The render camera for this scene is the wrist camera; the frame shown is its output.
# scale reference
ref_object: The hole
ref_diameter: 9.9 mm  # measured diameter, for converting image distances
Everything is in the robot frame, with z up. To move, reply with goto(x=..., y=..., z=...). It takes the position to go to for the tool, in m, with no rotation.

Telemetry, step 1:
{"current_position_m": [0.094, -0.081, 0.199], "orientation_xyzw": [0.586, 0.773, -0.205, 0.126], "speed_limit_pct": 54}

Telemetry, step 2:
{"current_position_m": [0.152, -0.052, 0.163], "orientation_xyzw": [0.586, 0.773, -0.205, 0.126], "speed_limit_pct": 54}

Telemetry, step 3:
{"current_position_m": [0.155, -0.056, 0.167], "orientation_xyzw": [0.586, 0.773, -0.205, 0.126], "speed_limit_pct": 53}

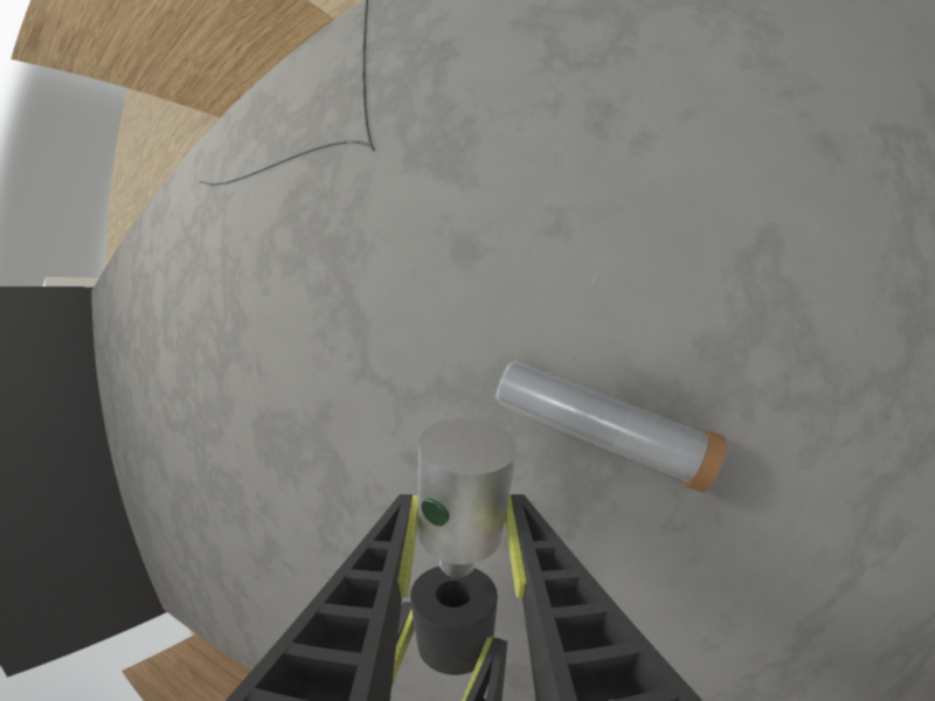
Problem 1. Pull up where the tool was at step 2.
[0.152, -0.052, 0.163]
